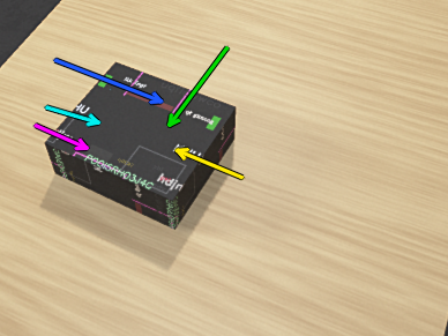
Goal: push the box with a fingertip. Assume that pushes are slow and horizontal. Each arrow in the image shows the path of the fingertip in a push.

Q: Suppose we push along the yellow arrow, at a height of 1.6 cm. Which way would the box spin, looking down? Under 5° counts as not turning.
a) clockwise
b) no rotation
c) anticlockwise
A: b

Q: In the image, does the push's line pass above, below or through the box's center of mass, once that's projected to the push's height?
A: Through it

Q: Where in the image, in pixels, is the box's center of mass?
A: (143, 140)
